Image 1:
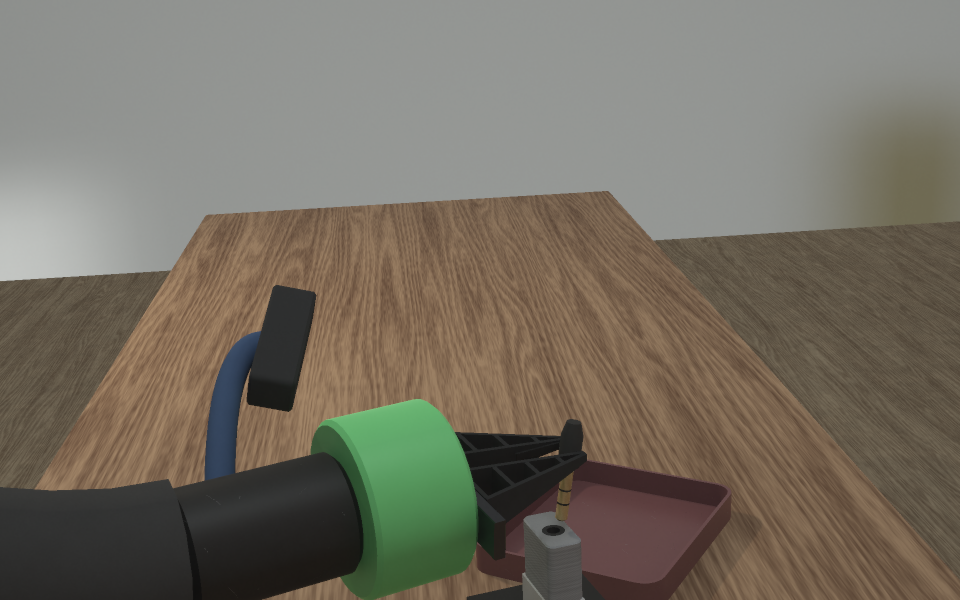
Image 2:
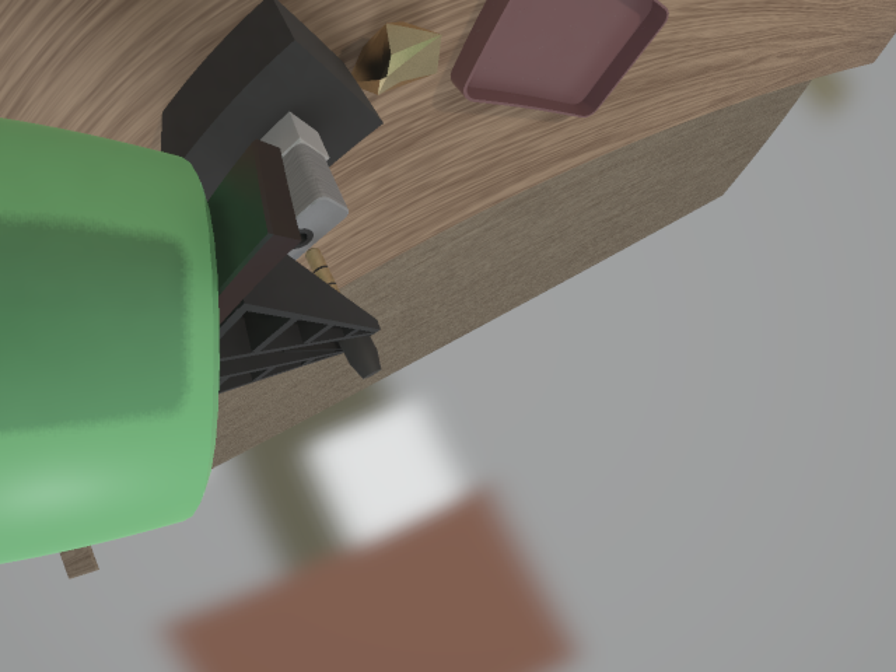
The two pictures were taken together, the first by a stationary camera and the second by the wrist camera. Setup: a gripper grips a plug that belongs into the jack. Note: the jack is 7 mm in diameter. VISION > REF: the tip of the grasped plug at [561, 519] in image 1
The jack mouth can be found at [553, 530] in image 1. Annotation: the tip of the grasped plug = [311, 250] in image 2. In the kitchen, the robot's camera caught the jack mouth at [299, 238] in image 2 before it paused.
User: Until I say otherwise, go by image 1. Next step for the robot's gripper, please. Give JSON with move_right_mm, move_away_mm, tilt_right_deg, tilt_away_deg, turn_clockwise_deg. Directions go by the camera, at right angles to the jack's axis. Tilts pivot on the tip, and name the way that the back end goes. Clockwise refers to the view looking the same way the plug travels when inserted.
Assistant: {"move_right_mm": -4.1, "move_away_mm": -2.2, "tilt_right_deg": -8, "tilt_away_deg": -2, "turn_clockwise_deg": 0}
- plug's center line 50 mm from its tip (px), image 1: [573, 428]
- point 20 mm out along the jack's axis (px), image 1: [552, 494]
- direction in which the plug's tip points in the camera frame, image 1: [-0.10, 0.96, 0.26]
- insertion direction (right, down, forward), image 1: [0.04, 0.96, 0.29]
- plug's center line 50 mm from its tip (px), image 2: [367, 365]
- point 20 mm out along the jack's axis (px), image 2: [314, 280]
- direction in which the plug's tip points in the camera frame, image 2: [-0.48, -0.87, 0.10]
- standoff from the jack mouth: 5.1 mm
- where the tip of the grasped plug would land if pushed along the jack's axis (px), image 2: [307, 241]
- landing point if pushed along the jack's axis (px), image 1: [561, 528]
